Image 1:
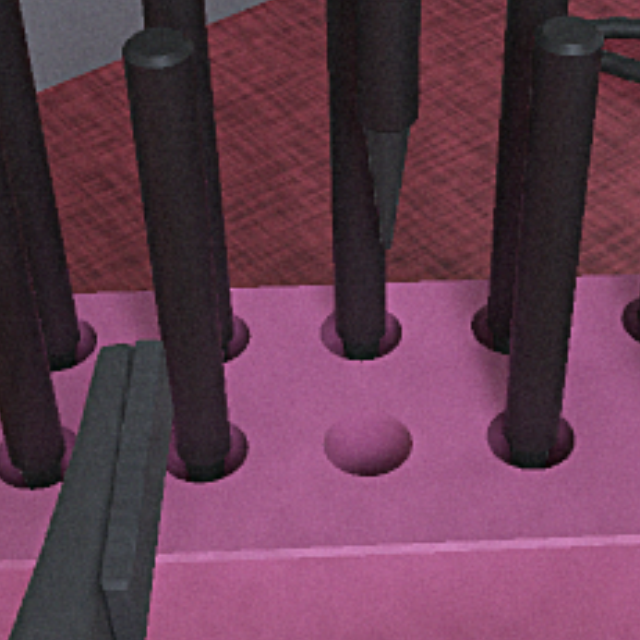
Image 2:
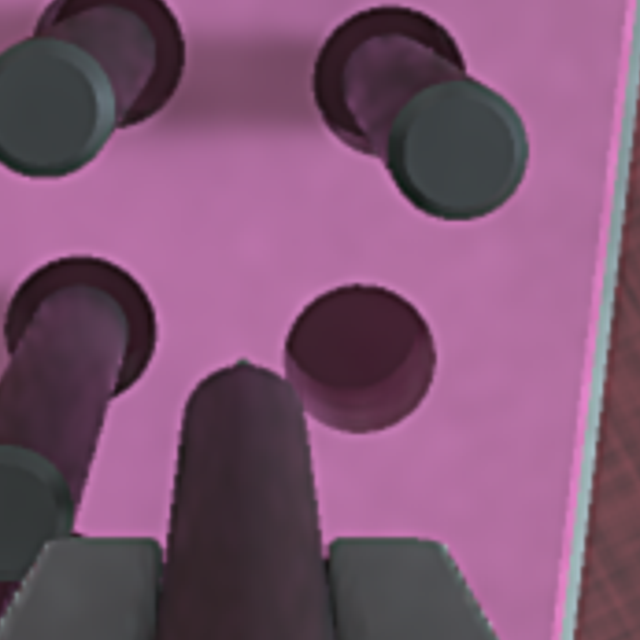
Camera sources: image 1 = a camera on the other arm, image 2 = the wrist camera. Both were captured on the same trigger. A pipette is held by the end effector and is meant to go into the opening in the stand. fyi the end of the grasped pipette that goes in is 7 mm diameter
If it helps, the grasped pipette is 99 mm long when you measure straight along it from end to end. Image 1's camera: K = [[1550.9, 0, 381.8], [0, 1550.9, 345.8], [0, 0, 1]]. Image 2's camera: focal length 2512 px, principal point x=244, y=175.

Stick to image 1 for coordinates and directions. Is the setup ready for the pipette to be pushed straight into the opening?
Not yet. Shift the pipette 3.1 mm left and 11.4 mm towards the camera. Then slide it straight in.
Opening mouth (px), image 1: x=367, y=443
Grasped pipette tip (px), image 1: x=386, y=246
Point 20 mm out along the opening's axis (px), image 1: x=367, y=353
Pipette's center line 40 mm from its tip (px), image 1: x=387, y=16
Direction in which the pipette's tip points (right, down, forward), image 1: [0.00, 0.73, 0.69]
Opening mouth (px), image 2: x=359, y=359
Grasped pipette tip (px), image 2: x=243, y=366
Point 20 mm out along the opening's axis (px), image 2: x=370, y=398
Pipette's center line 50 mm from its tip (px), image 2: x=244, y=507
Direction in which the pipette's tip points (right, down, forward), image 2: [0.00, -0.10, 1.00]
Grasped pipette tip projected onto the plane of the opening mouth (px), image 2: x=244, y=309
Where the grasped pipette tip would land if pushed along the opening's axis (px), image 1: x=386, y=392
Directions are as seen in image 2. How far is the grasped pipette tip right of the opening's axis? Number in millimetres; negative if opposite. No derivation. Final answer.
-10.8
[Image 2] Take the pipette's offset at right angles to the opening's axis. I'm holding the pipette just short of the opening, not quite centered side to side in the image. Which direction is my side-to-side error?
Leftward.
